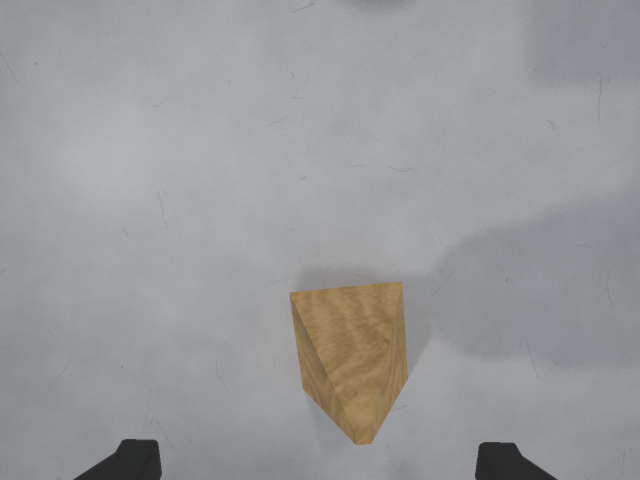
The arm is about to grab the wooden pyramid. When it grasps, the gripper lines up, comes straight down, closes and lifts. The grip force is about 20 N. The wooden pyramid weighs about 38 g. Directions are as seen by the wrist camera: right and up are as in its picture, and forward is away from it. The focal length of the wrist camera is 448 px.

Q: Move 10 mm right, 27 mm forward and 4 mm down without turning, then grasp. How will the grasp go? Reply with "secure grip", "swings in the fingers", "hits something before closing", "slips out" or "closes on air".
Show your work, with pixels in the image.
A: Open fingertips: [220, 430] and [478, 432]
Their height above the table: 62 mm
Way in: clear.
The fingers overlap it by 3 mm from their tips.
Width at the pads: 7 mm
Once gripped, the pads press on it about 20° from head-on.
Weight: about 38 g
Center of mass: [353, 358], 0 mm horizontally from the middle of where it's gripped
The pads can hold that.
Answer: secure grip

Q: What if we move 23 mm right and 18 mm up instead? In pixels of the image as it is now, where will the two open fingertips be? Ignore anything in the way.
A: [244, 389] and [560, 392]
